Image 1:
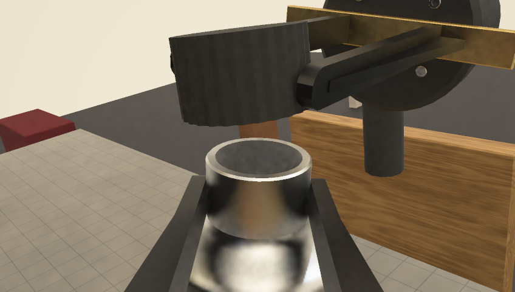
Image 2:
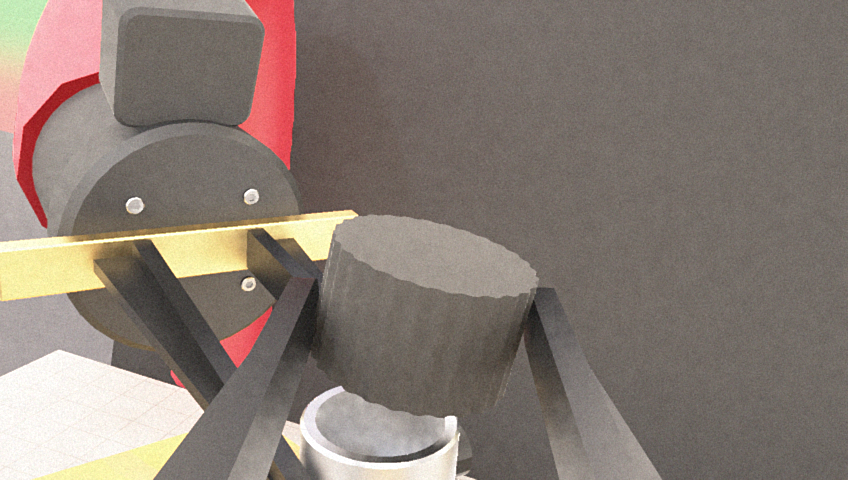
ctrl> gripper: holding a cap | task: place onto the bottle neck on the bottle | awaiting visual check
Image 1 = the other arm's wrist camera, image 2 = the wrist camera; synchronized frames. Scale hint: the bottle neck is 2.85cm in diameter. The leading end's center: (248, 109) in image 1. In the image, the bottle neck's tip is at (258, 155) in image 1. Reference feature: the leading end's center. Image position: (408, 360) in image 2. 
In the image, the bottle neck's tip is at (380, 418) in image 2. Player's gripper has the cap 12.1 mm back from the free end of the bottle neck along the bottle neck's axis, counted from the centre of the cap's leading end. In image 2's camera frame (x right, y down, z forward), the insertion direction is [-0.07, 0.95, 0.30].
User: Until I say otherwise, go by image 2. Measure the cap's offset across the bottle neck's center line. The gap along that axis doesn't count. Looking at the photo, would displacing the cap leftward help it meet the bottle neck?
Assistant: Yes

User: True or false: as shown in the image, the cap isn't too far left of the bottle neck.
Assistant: True
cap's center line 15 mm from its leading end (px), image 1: (240, 51)
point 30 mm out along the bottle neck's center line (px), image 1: (261, 41)
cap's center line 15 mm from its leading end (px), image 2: (428, 282)
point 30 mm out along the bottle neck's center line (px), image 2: (390, 260)
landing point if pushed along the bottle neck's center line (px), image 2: (403, 421)
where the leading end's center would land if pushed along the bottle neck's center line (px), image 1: (247, 151)

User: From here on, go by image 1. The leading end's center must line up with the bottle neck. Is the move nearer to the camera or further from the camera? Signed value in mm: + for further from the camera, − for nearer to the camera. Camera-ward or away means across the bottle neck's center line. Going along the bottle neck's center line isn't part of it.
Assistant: -2.8

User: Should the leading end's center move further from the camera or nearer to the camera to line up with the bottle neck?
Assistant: nearer
